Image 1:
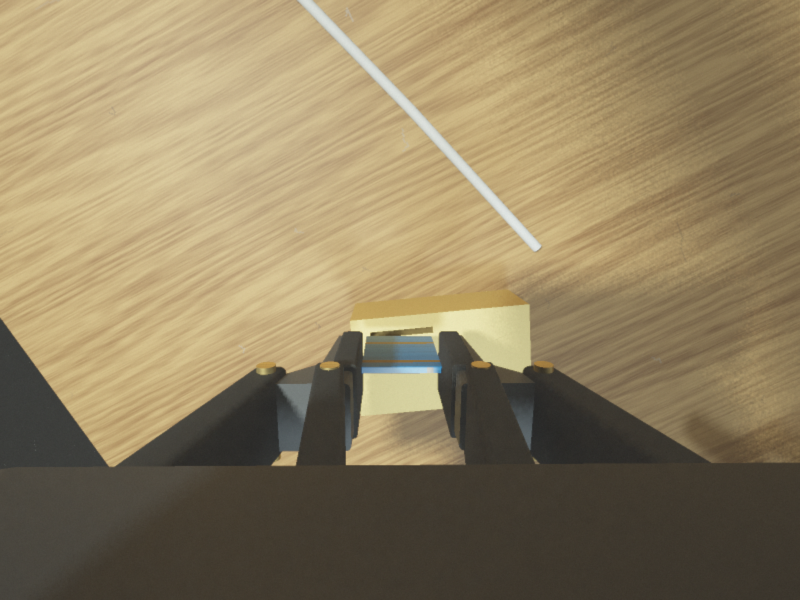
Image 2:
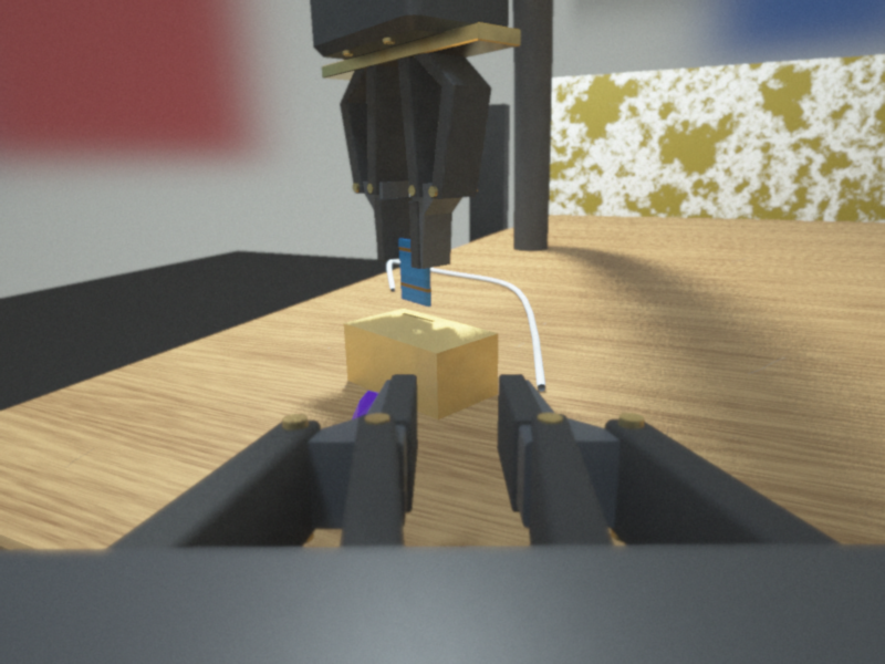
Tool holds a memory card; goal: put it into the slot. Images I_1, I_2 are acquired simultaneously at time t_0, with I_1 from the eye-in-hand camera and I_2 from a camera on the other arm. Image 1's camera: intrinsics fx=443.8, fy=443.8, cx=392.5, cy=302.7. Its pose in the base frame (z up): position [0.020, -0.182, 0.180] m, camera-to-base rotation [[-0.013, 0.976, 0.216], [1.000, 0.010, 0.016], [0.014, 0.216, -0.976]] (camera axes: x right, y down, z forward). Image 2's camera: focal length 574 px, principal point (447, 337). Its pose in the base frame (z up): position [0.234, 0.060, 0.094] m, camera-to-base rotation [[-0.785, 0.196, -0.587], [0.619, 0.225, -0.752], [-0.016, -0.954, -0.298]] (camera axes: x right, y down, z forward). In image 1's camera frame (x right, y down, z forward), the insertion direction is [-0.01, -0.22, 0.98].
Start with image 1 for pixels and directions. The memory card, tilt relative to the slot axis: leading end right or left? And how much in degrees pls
0 degrees
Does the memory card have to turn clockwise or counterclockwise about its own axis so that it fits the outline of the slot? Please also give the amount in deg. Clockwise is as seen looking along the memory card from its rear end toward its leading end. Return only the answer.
5 degrees counterclockwise
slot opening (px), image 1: (401, 332)
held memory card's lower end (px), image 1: (398, 338)
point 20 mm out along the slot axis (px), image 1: (403, 349)
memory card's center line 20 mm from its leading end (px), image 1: (400, 356)
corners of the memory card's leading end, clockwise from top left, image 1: (366, 336), (431, 335), (431, 341), (366, 341)
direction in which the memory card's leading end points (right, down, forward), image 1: [-0.01, -0.22, 0.98]
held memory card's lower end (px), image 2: (415, 302)
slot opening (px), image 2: (418, 317)
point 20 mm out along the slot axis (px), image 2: (416, 279)
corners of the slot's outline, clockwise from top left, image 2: (401, 313), (404, 312), (435, 321), (432, 322)
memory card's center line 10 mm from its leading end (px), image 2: (415, 283)
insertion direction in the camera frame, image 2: [0.02, 0.95, 0.30]
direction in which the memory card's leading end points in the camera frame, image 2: [0.02, 0.95, 0.30]
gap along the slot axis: 7.4 mm
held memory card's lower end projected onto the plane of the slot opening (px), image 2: (416, 316)
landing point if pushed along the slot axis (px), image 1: (398, 333)
